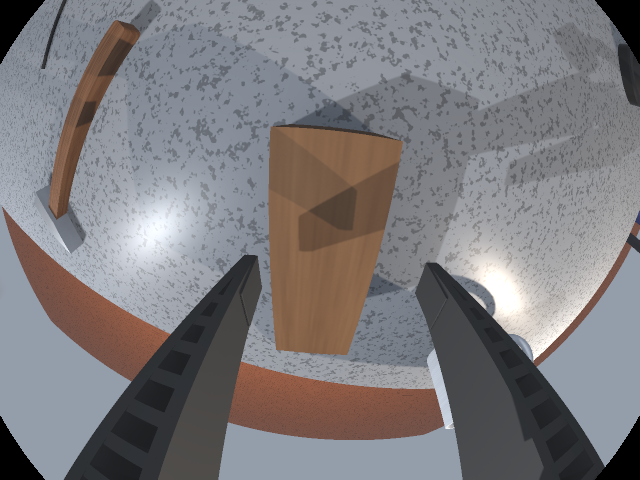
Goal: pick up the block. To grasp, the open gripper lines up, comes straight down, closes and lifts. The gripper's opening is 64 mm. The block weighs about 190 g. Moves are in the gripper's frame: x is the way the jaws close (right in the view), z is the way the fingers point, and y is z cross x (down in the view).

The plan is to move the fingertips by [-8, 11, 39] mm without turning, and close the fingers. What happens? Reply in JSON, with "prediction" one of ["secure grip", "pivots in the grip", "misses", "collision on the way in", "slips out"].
{"prediction": "secure grip"}

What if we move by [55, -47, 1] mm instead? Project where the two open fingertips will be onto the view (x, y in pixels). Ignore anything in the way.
[429, 158] and [544, 188]

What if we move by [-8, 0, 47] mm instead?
[266, 219] and [378, 225]
